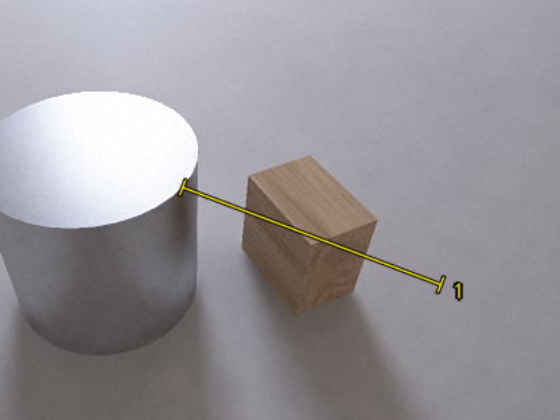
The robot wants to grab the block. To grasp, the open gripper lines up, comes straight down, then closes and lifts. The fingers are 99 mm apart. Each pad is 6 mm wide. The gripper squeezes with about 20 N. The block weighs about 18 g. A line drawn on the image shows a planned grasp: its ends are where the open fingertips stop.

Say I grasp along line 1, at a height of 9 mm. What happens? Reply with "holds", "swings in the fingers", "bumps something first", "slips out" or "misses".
slips out
